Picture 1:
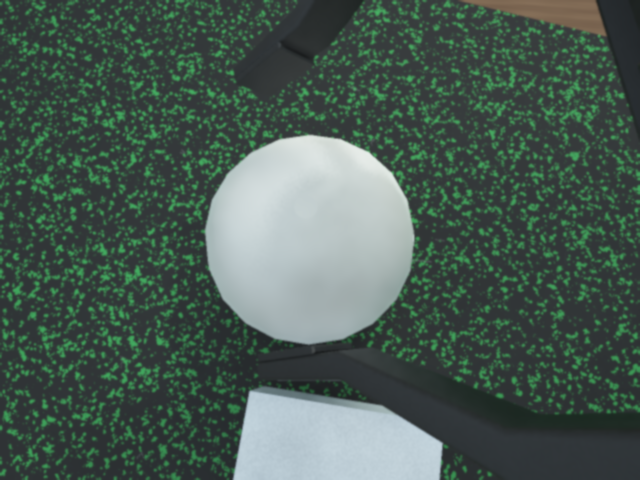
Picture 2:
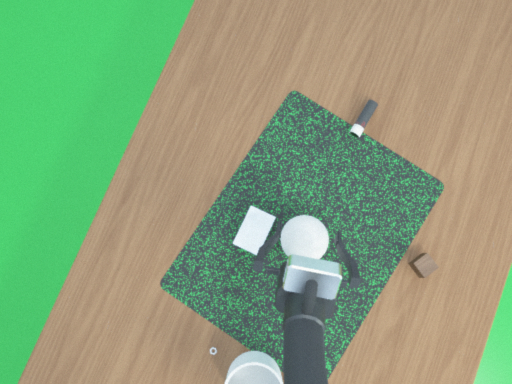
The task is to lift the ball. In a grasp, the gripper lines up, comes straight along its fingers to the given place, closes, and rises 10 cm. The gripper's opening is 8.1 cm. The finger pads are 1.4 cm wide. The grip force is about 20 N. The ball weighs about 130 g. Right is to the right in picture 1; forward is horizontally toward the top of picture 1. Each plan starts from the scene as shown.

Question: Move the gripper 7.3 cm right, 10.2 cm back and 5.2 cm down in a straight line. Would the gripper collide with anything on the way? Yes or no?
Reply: Yes

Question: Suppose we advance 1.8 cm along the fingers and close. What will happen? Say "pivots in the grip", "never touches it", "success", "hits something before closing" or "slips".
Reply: slips

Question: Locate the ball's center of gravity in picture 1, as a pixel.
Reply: [310, 239]

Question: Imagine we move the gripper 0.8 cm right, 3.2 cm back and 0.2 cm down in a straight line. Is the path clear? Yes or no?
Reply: No

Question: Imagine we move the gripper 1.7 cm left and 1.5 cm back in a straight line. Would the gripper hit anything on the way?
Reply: No

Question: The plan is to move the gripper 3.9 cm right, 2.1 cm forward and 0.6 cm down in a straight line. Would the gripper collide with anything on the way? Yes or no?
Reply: No

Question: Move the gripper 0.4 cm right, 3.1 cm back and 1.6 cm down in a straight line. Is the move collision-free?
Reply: No.
